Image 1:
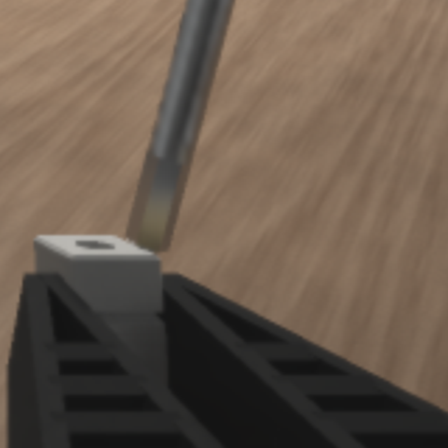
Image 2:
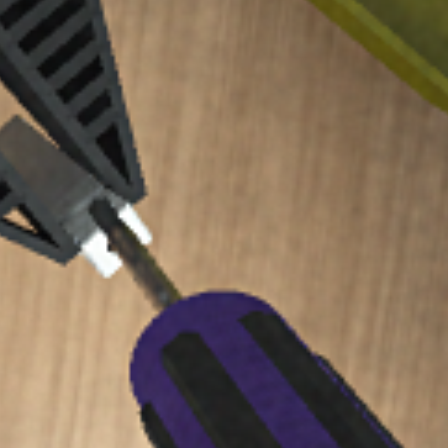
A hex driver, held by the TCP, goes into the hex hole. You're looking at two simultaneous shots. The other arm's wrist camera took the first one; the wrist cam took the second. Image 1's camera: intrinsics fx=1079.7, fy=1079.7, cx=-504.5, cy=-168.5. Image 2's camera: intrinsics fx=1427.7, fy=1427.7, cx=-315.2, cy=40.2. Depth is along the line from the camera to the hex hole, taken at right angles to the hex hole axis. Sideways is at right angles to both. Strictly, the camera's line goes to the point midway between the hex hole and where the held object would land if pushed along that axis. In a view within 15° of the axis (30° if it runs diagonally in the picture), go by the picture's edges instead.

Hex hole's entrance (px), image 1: [94, 245]
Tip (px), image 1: [145, 245]
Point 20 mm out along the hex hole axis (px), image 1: [83, 67]
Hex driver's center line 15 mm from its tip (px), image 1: [181, 110]
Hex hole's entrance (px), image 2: [118, 242]
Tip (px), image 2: [99, 207]
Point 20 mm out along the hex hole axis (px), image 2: [196, 309]
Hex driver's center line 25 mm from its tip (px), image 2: [155, 284]
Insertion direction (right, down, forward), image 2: [-0.30, -0.37, 0.88]
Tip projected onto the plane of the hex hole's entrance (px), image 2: [89, 199]
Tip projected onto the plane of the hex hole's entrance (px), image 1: [147, 272]

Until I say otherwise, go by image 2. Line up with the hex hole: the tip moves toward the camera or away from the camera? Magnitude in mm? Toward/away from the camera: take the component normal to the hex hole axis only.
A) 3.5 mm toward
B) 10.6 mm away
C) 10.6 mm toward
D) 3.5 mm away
B

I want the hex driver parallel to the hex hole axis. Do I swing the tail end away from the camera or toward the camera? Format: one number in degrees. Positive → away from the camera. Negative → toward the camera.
15

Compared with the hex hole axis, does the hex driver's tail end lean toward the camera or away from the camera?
Toward

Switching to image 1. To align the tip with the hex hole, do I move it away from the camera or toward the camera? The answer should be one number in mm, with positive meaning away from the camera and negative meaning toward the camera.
9.6

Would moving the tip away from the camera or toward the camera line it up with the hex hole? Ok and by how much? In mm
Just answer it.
Away, 9.6 mm

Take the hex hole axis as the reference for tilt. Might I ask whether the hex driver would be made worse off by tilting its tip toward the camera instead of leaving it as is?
No

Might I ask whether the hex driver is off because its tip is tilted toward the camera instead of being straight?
No
